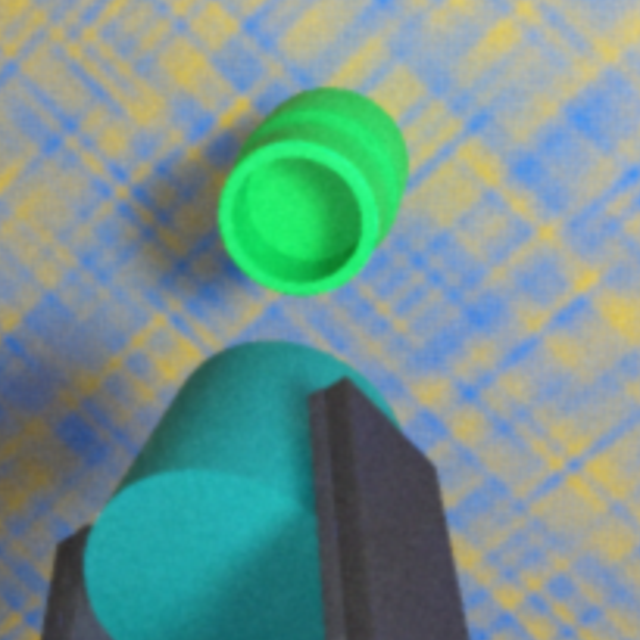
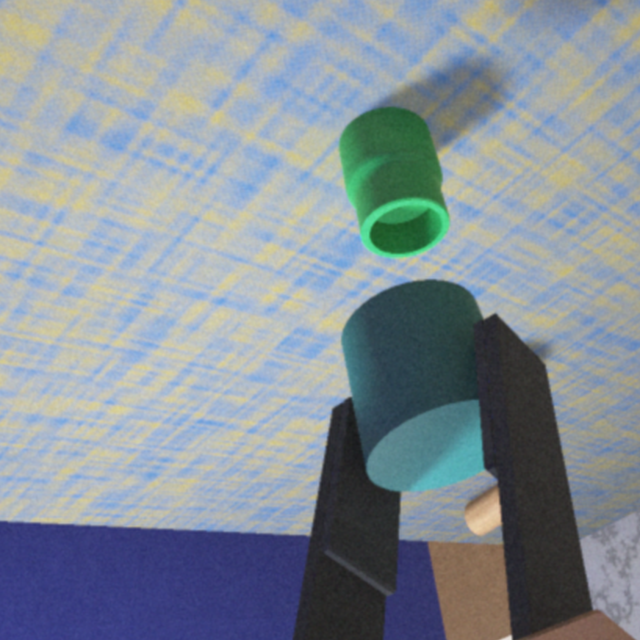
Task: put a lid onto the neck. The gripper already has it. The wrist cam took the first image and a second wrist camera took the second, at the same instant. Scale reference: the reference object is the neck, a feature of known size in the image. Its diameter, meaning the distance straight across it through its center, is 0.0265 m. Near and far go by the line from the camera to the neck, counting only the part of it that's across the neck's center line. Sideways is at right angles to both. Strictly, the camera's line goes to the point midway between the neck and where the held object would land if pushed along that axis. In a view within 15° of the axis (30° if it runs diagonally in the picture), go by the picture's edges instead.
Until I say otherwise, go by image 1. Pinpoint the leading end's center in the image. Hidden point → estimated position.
(286, 448)
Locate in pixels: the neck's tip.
(296, 220)
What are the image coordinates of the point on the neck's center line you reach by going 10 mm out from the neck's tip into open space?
(285, 239)
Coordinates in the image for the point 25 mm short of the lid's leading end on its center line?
(233, 570)
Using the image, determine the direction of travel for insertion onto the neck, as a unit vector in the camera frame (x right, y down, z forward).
[0.22, -0.22, 0.95]
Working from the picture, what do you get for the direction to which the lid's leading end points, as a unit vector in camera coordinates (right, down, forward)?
[0.27, -0.31, 0.91]
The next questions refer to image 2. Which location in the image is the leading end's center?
(411, 327)
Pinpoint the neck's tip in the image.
(406, 230)
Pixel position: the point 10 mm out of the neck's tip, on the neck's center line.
(412, 257)
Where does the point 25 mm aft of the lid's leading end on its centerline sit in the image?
(441, 427)
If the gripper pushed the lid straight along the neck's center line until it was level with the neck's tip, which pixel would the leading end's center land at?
(381, 192)
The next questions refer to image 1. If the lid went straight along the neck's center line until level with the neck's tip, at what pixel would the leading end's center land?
(332, 326)
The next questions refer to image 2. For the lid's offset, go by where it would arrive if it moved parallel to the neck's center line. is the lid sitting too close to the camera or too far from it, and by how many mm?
too close to the camera, 18 mm
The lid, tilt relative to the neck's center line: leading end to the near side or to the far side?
far side
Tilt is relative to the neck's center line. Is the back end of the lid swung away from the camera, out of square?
No
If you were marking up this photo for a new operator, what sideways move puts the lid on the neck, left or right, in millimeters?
Right, 4 mm
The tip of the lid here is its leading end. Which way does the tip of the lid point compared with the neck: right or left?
Left
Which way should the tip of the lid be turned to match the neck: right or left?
Right
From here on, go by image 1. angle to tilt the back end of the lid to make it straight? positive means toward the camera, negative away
+6°
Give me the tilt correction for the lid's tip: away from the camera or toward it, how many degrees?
Away from the camera, 6°
